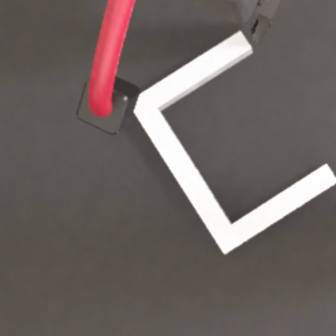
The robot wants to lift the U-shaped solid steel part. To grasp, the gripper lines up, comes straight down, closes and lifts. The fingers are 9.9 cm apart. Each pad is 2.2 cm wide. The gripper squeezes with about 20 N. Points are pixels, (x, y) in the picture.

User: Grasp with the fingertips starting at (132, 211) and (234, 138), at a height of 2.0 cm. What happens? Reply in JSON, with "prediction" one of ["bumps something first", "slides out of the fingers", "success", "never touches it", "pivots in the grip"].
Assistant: {"prediction": "never touches it"}
